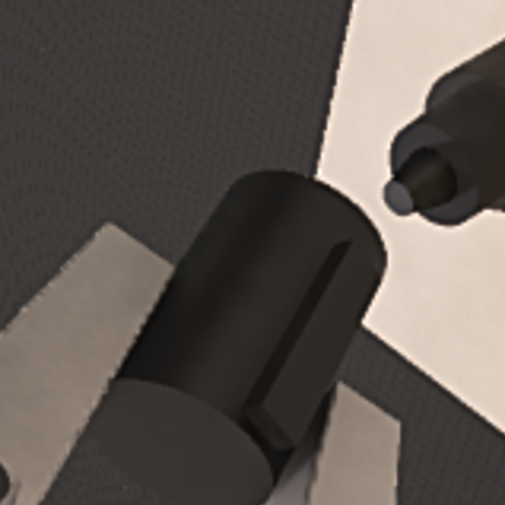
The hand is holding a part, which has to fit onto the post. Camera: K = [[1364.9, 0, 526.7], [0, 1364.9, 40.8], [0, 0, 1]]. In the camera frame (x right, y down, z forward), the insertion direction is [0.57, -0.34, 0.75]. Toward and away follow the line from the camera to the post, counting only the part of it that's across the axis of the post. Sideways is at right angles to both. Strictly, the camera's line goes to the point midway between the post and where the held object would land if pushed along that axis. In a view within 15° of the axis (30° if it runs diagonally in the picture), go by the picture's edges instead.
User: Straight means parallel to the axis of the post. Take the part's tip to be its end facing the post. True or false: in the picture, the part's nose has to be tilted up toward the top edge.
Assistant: False
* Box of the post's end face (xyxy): [382, 181, 412, 216]
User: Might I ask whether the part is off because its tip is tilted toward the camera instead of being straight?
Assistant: No
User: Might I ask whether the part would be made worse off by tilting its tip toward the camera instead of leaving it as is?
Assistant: No
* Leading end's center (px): (305, 235)
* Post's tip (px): (397, 199)
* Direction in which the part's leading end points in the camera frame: [0.29, -0.59, 0.75]
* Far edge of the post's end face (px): (386, 206)
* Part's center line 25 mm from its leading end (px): (197, 416)
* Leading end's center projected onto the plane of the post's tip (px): (390, 180)
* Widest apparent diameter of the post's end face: 39 px
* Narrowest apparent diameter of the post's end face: 25 px
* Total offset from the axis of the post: 2.5 mm
